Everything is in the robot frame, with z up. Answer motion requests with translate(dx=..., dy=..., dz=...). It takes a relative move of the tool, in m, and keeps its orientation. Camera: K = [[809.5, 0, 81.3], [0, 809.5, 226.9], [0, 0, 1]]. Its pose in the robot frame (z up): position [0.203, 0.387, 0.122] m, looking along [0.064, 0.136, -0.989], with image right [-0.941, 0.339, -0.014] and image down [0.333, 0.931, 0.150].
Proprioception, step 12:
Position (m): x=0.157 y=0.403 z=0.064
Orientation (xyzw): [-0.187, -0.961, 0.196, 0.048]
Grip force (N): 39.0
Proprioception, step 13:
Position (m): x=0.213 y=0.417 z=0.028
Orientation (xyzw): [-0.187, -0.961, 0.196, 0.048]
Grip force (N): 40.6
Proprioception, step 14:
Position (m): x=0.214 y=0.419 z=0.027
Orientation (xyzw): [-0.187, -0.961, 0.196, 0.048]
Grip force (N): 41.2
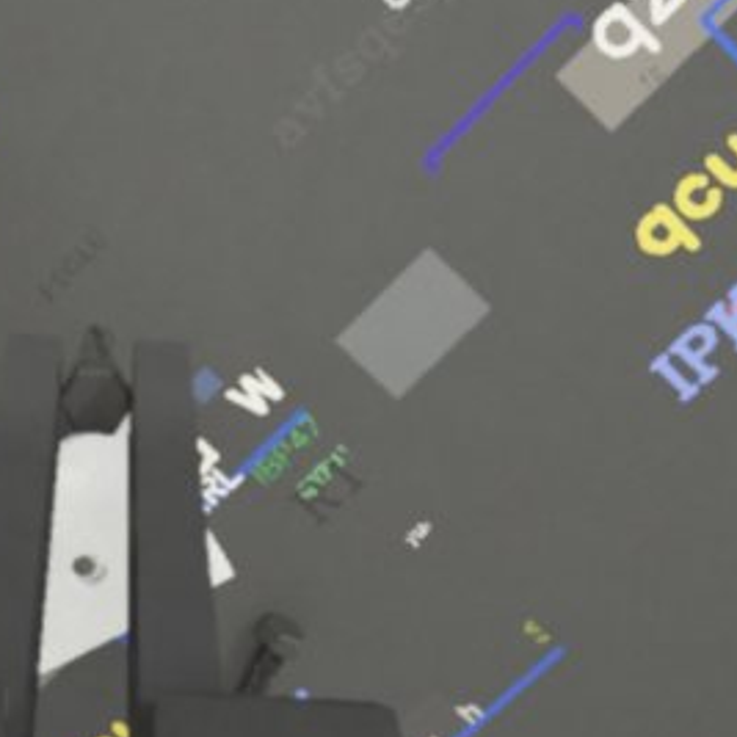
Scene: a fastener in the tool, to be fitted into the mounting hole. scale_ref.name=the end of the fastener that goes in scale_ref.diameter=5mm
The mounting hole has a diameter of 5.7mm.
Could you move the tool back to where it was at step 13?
translate(dx=-0.001, dy=-0.002, dz=0.001)

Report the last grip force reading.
41.2 N

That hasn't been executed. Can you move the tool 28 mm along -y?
translate(dx=0.000, dy=-0.028, dz=0.000)
